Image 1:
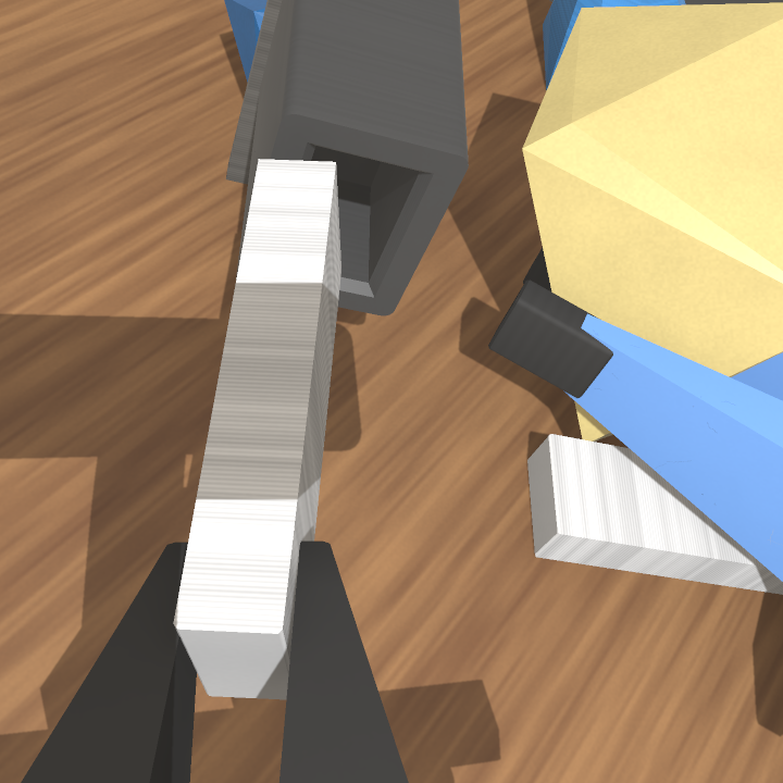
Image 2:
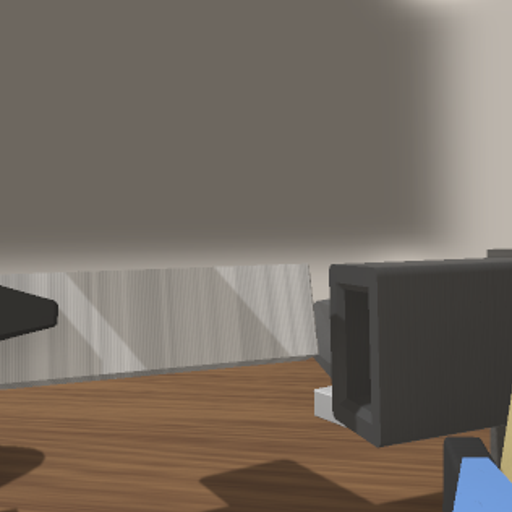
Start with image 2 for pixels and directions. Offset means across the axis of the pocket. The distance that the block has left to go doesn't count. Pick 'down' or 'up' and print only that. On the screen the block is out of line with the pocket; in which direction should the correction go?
down

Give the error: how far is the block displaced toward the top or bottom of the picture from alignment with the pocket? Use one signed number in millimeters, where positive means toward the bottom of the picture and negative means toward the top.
-10.0 mm

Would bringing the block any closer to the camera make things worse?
No

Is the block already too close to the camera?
No

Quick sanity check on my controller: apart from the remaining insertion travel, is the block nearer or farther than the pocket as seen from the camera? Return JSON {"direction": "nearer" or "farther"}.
{"direction": "farther"}

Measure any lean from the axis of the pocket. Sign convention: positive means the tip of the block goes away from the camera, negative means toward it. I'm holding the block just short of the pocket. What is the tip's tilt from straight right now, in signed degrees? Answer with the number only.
-2.4

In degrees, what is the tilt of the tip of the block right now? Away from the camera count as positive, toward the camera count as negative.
-2.4°
